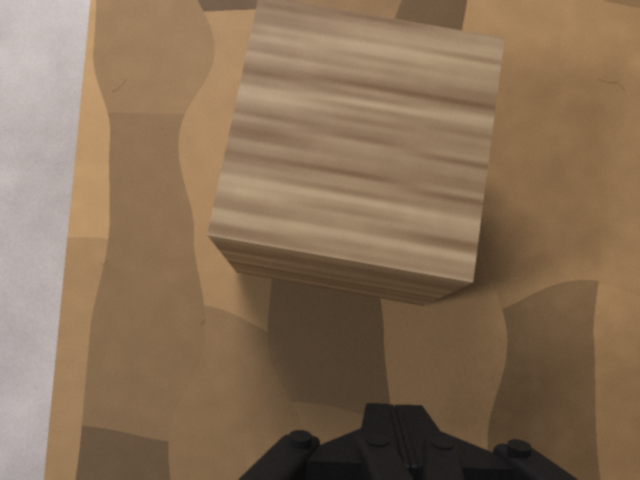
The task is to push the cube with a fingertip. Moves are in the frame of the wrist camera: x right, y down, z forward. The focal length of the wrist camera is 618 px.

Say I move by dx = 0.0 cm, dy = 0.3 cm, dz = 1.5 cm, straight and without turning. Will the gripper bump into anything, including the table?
No

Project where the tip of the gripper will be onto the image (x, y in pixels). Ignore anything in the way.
(383, 430)
